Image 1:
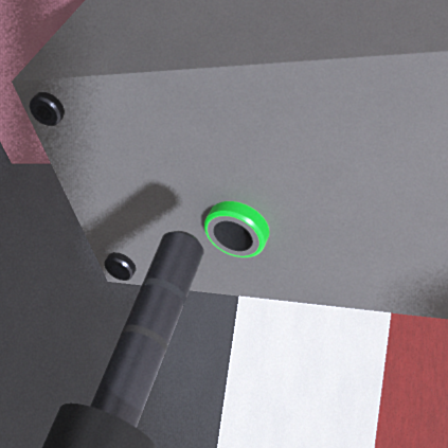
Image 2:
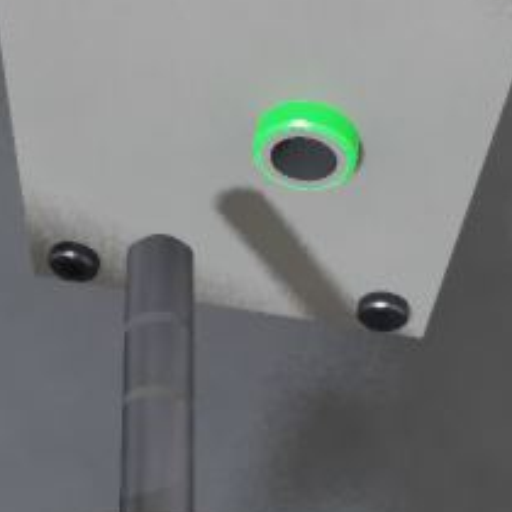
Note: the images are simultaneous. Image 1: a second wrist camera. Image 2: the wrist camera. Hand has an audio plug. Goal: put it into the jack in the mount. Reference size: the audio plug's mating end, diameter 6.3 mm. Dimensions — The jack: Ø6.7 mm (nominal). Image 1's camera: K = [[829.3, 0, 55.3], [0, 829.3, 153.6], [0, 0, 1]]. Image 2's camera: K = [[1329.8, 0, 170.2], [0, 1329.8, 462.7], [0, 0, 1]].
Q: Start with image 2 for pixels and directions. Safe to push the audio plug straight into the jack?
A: No. Tilt the audio plug's tail end 10° to the left, pivoting on its leading end. Move the audio plug 1.2 cm to the right. Then slide it straight in.
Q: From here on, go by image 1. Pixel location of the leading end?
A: (185, 240)
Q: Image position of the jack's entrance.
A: (233, 236)
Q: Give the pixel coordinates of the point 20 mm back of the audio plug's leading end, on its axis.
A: (135, 360)
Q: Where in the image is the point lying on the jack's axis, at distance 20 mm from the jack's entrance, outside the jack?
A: (186, 327)
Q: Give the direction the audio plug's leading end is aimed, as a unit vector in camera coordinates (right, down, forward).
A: [0.41, -0.74, 0.53]
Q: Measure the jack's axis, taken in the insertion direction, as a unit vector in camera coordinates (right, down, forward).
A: [0.48, -0.62, 0.63]
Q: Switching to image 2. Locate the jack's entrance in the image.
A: (303, 159)
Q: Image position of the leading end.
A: (159, 247)
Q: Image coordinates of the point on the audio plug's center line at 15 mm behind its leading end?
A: (158, 387)
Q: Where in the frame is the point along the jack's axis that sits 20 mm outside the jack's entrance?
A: (273, 330)
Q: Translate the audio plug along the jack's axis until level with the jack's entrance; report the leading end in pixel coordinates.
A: (185, 134)
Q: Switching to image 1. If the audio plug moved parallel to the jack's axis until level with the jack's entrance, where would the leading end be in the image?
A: (218, 180)
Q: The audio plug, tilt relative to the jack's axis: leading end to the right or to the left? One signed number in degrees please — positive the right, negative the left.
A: -6
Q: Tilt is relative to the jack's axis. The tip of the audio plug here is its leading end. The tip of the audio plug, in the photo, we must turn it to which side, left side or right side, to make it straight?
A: right
